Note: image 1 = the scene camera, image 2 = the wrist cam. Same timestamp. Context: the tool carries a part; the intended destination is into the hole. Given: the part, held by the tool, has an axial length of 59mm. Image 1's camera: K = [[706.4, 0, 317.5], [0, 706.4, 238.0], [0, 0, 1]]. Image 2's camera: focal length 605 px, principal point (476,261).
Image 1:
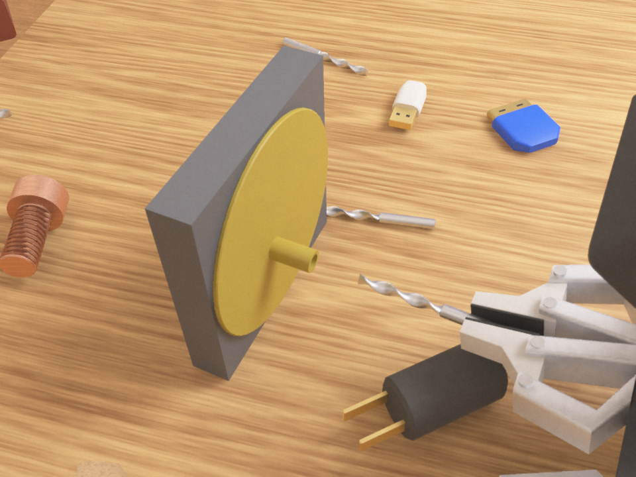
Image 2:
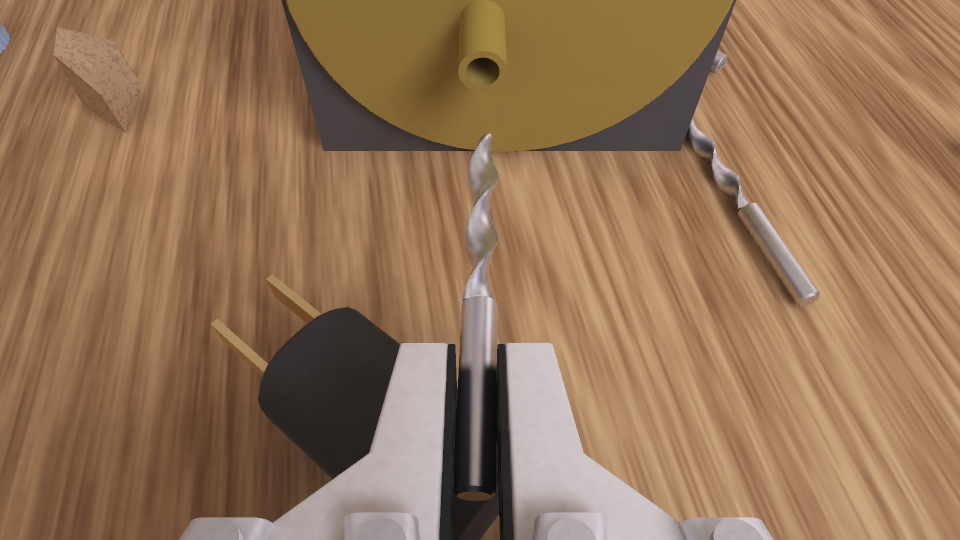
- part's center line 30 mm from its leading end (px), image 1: (435,307)
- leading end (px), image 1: (359,278)
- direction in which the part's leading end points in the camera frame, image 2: [0.03, -0.81, 0.58]
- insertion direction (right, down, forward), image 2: [0.00, -0.81, 0.59]
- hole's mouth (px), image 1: (313,261)

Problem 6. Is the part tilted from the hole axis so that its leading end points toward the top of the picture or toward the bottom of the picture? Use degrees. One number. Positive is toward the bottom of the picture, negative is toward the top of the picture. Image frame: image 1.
-1.4

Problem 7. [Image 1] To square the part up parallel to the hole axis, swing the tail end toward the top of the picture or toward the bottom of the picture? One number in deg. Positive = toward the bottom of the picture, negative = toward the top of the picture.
-1.4
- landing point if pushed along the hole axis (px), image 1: (313,262)
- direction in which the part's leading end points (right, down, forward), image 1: [-0.89, -0.33, 0.31]
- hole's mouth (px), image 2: (482,72)

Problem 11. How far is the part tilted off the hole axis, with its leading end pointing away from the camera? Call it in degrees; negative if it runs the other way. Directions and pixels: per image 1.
0.8
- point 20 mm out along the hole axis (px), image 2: (483,145)
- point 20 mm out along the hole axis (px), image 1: (362,279)
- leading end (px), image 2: (484,143)
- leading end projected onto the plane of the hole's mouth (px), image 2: (483,74)

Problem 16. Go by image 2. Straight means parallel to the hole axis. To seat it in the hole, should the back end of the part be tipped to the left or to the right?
right

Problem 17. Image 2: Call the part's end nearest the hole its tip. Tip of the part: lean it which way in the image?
Left
